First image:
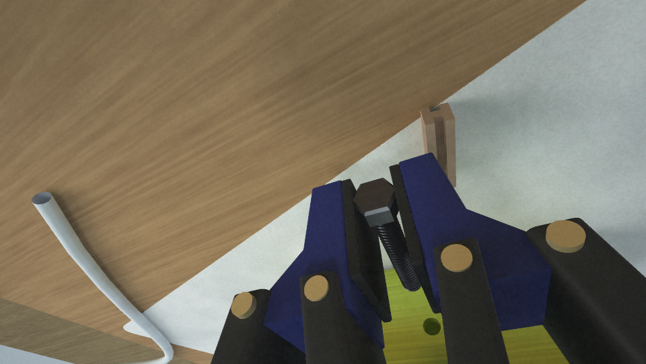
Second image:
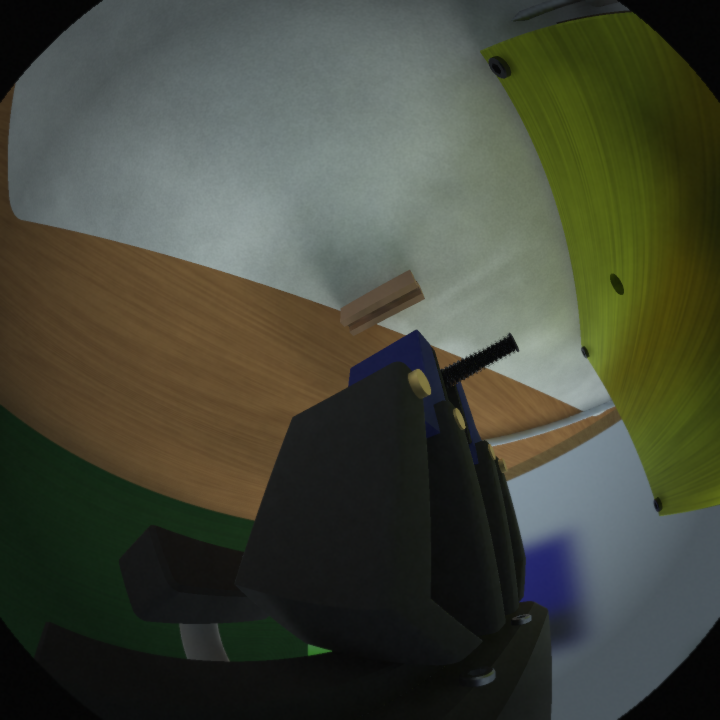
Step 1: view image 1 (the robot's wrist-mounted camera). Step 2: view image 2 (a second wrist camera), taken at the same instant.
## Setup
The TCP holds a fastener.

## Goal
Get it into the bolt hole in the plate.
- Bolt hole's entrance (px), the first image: [431, 326]
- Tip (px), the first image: [412, 282]
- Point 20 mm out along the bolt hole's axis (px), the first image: [421, 305]
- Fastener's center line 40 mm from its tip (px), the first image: [377, 203]
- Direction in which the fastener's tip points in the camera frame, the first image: [0.37, 0.64, 0.67]
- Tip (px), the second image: [514, 341]
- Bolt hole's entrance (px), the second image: [616, 284]
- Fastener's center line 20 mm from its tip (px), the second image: [450, 375]
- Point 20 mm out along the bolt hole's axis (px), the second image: [562, 318]
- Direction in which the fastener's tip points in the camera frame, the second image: [0.78, -0.45, -0.43]
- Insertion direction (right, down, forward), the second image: [0.77, -0.46, -0.44]
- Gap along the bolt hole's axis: 34.8 mm
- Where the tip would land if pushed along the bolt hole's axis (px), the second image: [614, 282]
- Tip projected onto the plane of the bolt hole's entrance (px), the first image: [431, 323]
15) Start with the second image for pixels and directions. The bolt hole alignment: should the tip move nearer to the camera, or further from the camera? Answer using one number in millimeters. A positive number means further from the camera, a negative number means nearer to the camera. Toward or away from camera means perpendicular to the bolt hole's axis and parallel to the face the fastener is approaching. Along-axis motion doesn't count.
-0.6
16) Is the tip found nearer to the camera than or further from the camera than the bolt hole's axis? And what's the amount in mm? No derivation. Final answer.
Further, 0.6 mm
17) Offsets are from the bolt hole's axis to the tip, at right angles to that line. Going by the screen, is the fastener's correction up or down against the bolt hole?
The correction is down on the screen.
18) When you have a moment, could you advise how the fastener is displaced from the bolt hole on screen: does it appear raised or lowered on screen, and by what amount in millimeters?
Raised, 0.8 mm
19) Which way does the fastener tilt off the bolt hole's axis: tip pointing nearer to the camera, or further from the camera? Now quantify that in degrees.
Further, 1°
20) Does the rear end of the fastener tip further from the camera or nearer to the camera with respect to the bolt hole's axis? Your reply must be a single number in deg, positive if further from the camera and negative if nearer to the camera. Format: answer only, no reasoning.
-1
